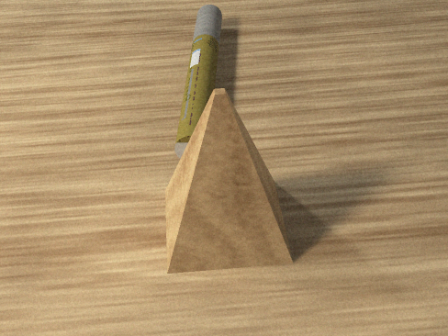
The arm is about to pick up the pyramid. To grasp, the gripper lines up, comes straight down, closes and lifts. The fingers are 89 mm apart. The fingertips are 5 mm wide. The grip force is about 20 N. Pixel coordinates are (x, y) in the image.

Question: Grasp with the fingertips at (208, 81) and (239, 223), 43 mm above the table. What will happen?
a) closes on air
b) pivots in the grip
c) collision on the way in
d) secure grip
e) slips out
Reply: d
